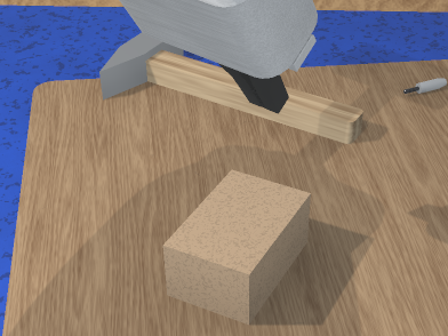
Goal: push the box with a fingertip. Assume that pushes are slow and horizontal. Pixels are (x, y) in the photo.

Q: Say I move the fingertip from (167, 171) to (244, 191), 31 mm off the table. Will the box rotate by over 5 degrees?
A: Yes.
